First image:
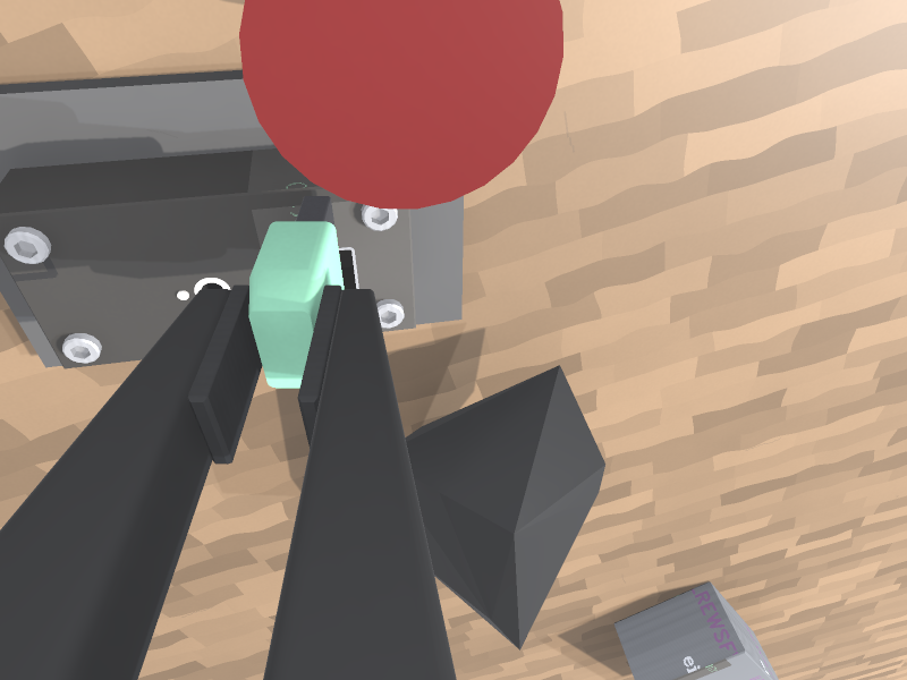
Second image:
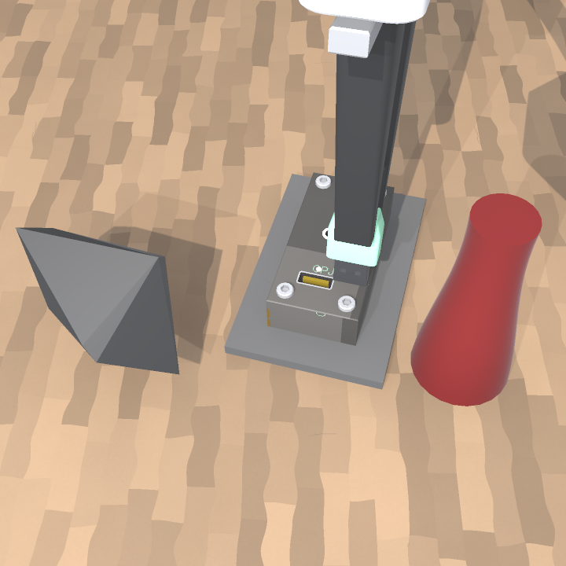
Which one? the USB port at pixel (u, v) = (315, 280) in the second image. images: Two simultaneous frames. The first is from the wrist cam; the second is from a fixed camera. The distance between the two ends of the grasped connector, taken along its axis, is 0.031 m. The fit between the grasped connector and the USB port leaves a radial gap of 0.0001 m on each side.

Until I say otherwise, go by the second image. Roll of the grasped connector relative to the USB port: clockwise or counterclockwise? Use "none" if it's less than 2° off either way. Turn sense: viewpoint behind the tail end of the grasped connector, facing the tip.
none

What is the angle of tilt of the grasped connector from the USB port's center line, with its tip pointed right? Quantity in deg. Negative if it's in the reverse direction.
-1

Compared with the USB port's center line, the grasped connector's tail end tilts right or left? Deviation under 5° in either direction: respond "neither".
neither

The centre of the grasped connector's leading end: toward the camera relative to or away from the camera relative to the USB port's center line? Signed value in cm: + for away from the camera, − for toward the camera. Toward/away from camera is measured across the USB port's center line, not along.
0.0

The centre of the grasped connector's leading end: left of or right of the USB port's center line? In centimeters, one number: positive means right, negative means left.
1.3

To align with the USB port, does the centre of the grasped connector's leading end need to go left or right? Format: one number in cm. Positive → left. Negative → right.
1.3

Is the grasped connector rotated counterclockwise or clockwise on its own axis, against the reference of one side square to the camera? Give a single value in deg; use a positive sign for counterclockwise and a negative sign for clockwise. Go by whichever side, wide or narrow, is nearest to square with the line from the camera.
-8

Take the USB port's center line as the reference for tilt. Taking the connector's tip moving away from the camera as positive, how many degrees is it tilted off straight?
-10°

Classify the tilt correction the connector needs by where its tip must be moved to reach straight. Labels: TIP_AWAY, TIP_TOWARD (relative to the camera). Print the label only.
TIP_AWAY
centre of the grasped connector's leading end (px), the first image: (322, 226)
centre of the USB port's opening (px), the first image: (342, 278)
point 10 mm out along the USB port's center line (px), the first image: (344, 311)
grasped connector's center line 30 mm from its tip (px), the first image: (289, 347)
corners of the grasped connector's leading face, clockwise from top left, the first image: (303, 195), (330, 195), (339, 255), (314, 255)
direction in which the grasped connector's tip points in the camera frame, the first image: [0.00, -0.67, 0.74]
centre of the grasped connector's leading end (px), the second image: (350, 279)
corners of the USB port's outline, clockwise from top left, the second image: (300, 271), (333, 278), (330, 288), (297, 281)
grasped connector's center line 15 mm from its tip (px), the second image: (354, 247)
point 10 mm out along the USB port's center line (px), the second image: (315, 262)
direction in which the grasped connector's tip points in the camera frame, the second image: [-0.02, 0.74, 0.68]
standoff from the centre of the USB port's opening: 0.2 cm
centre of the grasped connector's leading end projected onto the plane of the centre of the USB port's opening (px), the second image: (350, 282)
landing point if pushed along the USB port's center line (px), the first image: (321, 221)
